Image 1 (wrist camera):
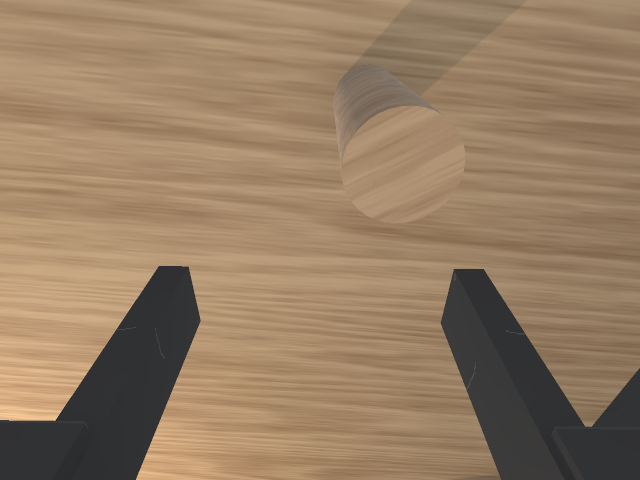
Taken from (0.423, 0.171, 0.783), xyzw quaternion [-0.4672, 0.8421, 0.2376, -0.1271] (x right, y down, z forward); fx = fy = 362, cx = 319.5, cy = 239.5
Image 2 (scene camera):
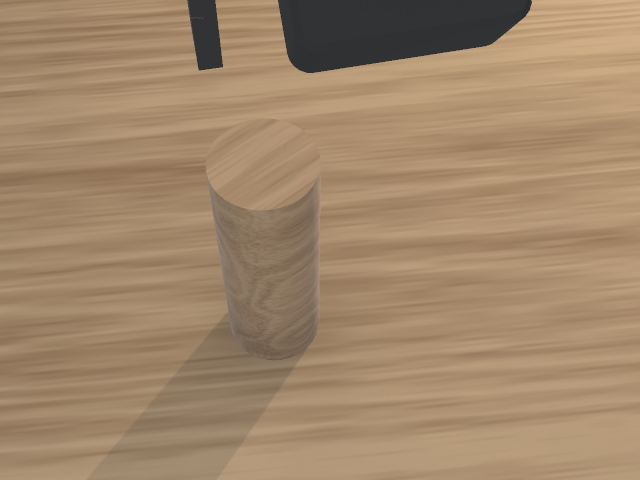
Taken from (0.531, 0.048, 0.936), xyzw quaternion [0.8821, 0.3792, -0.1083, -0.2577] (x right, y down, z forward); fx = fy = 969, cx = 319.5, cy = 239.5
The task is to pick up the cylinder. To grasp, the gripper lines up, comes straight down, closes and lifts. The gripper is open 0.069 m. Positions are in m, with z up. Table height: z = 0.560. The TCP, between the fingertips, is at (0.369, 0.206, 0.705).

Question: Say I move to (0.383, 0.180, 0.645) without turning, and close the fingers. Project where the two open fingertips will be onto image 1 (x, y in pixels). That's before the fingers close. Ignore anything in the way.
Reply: (268, 139) and (449, 141)

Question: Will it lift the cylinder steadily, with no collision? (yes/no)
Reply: yes

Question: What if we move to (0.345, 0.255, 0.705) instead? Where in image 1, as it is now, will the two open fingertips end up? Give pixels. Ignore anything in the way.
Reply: (135, 394) and (335, 396)

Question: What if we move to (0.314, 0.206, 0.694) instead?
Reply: (306, 370) and (492, 372)
